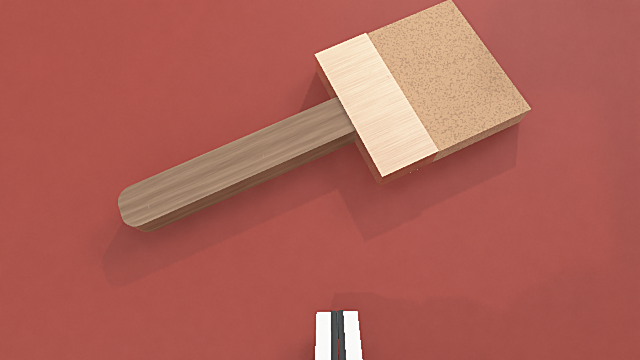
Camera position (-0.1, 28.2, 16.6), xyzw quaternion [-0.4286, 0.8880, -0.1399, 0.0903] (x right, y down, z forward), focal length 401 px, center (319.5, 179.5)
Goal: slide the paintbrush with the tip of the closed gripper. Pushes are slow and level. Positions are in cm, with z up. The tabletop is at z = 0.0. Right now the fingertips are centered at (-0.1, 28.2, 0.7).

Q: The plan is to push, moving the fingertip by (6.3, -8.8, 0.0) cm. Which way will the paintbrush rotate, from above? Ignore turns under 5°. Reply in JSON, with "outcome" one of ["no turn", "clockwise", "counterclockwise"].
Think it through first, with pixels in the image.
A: The push goes from (337, 321) to (400, 79).
In the image, it goes mostly up.
The center of mass is at (360, 113).
The push's line passes right of the center of mass.
Pushing up, right of the center of mass, turns it counterclockwise.
Answer: {"outcome": "counterclockwise"}

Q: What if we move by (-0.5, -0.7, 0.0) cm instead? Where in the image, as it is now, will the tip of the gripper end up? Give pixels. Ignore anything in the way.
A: (359, 319)

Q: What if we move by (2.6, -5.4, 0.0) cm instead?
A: (399, 184)
